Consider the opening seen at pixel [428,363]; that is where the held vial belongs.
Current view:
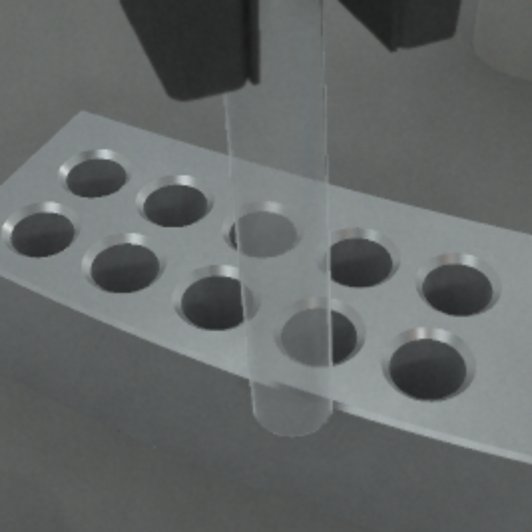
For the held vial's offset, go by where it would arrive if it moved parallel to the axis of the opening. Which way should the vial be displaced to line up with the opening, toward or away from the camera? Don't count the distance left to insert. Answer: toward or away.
away

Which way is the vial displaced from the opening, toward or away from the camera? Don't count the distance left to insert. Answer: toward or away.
toward

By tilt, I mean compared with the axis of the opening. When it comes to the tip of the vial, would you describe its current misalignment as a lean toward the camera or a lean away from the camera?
Toward

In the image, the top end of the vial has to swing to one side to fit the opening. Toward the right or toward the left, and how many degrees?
Toward the right, 4.2°

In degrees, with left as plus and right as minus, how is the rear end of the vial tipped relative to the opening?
+4.2°

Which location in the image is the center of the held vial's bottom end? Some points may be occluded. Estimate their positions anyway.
[293, 411]

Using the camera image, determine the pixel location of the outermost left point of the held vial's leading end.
[258, 408]

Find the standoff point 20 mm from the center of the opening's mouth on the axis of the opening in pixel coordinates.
[445, 278]

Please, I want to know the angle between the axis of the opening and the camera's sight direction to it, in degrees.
37.3°

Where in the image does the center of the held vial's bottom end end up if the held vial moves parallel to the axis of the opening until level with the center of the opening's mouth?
[293, 414]

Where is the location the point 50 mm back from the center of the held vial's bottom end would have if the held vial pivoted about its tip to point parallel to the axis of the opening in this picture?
[297, 148]
